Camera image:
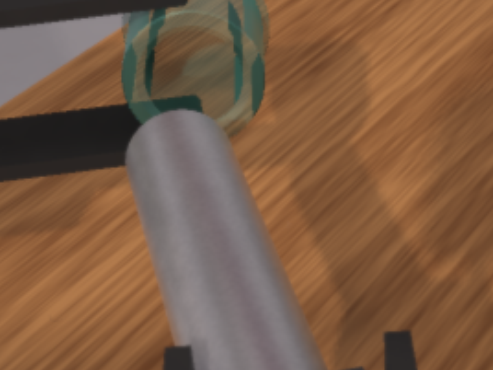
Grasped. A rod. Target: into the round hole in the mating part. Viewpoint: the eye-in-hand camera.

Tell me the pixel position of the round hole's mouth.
x=193, y=82

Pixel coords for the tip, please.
x=178, y=157

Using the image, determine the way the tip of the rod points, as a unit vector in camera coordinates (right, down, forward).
[-0.22, -0.64, 0.74]

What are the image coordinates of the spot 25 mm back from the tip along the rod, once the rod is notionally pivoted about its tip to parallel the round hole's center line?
x=173, y=233

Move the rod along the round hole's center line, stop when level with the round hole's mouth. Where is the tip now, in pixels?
x=183, y=82

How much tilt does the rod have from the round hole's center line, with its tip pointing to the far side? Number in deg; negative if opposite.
1

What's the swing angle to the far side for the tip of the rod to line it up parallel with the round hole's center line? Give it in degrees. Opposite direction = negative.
-1

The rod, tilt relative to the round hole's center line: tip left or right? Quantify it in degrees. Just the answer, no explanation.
11° left
